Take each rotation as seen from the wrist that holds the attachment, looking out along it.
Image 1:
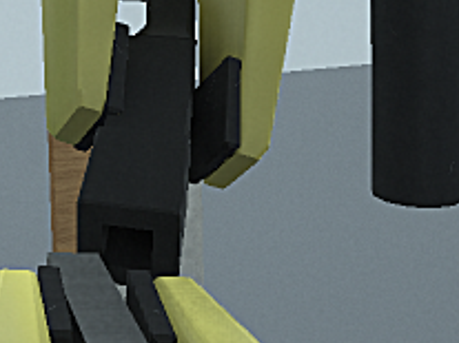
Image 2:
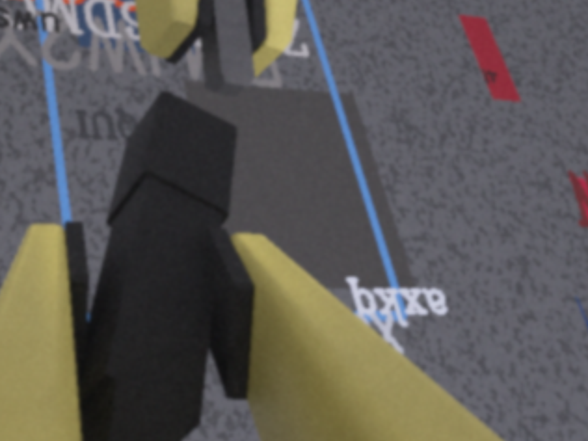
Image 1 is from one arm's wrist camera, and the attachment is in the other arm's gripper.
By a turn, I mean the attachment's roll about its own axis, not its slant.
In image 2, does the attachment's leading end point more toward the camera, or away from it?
Away
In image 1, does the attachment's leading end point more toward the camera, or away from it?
Toward
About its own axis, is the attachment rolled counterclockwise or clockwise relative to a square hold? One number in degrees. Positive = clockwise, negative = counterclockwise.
22
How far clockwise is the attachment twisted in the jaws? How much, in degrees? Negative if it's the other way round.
22
